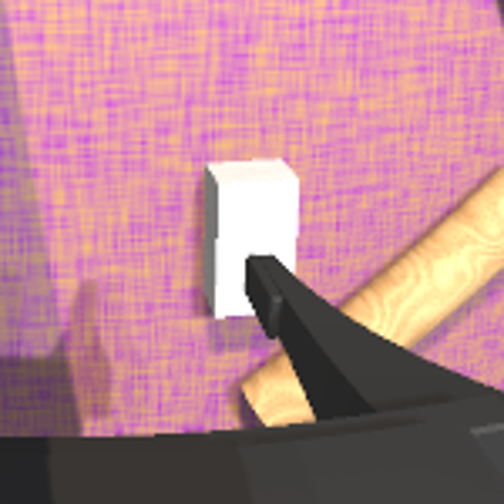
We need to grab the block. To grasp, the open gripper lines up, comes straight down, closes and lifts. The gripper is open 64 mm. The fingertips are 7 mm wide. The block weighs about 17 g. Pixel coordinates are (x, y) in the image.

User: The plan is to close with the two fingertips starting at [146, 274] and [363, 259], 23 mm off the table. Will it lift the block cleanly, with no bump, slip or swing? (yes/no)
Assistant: no
